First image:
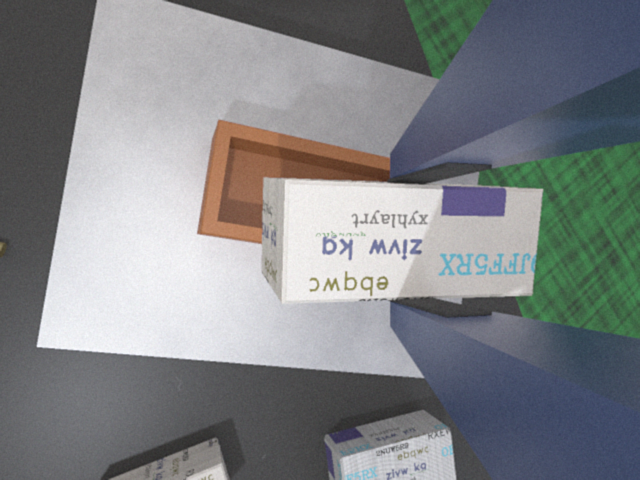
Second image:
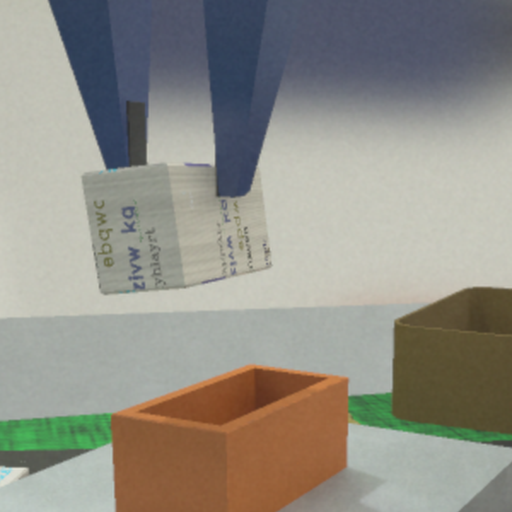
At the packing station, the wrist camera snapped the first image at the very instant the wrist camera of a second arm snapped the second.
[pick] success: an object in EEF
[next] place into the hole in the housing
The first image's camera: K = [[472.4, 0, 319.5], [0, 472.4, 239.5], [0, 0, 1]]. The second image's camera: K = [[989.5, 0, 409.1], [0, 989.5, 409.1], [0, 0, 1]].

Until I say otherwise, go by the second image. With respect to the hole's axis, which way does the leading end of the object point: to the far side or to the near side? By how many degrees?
5° to the near side

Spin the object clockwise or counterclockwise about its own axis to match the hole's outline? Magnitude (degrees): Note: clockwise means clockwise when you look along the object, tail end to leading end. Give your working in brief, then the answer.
Across its leading end, its midline runs from (157, 283) to (230, 277)
Matched to the hole, that would run from (161, 283) to (227, 278)
So it's rolled about 9° counterclockwise
Answer: 9° clockwise

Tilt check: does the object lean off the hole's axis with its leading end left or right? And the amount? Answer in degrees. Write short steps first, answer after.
Leading end at (193, 280)
20 mm back along its center line: (182, 204)
If it were straight, that would be at (191, 203)
The difference has a component of 9.2 px left
At about 3.94 px/mm, that's 9.2 / 3.94 = 2.3 mm
Its tail end leans asin(2.3 / 20) = 7° that way, so its leading end points right
Answer: 7° right

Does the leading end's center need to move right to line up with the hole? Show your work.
Leading end at (193, 280), hole at (239, 393)
Gap along the axis ≈ 31.1 mm
Pushed straight in, it lands at (196, 394)
Its miss has a component of 42.9 px left
Scale that way ≈ 3.71 px/mm
Offset = 42.9 / 3.71 = 11.6 mm
Answer: yes
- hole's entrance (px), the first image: (315, 195)
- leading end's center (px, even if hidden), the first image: (369, 226)
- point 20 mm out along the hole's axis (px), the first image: (336, 189)
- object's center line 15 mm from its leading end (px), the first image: (392, 234)
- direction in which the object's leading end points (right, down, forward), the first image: [-0.26, -0.14, 0.96]
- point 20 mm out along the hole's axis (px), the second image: (238, 321)
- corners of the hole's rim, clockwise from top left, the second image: (135, 411), (254, 367), (329, 378), (221, 425)
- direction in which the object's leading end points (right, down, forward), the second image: [0.10, 0.97, 0.20]
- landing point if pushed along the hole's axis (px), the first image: (331, 229)

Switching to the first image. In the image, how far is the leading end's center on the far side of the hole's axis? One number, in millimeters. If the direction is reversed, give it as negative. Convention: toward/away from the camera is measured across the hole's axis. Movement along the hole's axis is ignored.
2.9

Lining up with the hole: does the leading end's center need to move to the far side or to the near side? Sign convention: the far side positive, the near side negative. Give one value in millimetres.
-2.9

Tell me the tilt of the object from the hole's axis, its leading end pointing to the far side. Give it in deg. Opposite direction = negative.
3

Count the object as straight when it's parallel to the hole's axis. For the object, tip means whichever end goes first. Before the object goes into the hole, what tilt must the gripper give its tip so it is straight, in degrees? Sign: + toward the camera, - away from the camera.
+3°

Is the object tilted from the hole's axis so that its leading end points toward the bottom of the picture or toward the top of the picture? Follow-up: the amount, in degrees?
8° up
